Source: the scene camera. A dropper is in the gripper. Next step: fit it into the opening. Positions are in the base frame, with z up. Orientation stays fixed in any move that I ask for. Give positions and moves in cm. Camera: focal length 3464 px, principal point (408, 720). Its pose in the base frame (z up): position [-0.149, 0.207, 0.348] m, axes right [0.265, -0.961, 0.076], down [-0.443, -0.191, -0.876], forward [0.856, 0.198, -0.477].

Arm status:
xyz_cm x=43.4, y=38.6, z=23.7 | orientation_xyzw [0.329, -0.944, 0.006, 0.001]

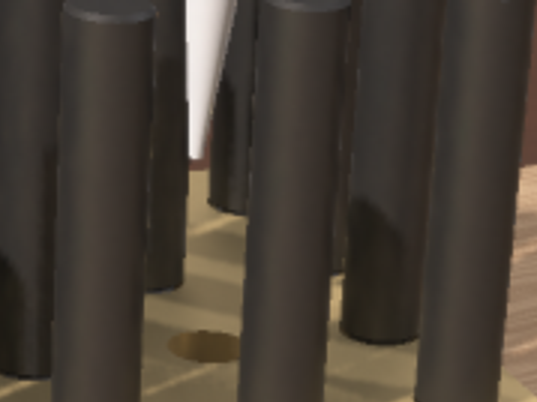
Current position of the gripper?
x=43.4, y=38.6, z=23.7
